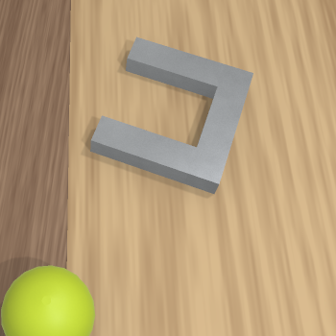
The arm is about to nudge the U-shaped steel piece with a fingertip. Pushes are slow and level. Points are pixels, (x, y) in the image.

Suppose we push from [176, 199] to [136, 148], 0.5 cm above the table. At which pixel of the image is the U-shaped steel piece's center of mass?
[184, 115]

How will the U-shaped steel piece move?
It slides, and turns clockwise by about 15° (seen from above).
